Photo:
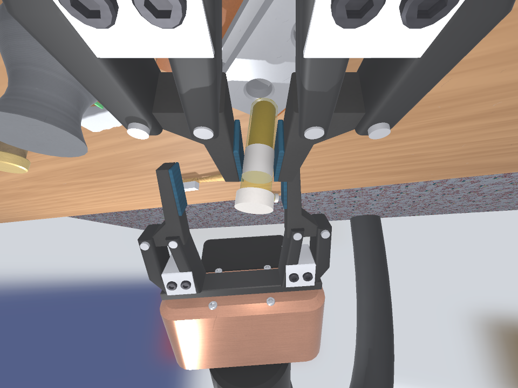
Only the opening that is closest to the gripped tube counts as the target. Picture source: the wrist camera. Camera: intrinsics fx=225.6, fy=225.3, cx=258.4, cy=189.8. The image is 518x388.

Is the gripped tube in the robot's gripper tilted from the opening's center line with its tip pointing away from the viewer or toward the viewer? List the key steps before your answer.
If it were straight, the gripped tube would be seen about 51° from end-on
It's seen about 49° from end-on
Its back end leans 51 - 49 = 2° toward the viewer, so its tip points away from the viewer
Final answer: away
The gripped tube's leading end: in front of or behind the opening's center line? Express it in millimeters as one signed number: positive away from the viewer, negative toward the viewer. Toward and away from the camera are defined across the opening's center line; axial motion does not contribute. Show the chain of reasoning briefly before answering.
Tip at [264, 106], opening at [259, 90]
Gap along the axis ≈ 11.9 mm
Pushed straight in, it lands at [264, 84]
Its miss has a component of 6.2 px toward the viewer
Scale that way ≈ 1.65 px/mm
Offset = 6.2 / 1.65 = 3.8 mm
Final answer: -3.8
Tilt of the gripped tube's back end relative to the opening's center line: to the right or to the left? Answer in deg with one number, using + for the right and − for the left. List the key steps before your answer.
Tip at [264, 106]
30 mm back along its center line: [257, 169]
If it were straight, that would be at [265, 171]
The difference has a component of 7.3 px to the left
At about 2.62 px/mm, that's 7.3 / 2.62 = 2.8 mm
Its back end leans asin(2.8 / 30) = 5° that way, so its tip points to the right
Final answer: -5
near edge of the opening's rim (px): [258, 80]
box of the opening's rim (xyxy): [245, 80, 272, 99]
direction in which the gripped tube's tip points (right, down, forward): [0.09, -0.93, 0.36]
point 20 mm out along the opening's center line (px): [259, 128]
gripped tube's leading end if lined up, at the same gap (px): [259, 112]
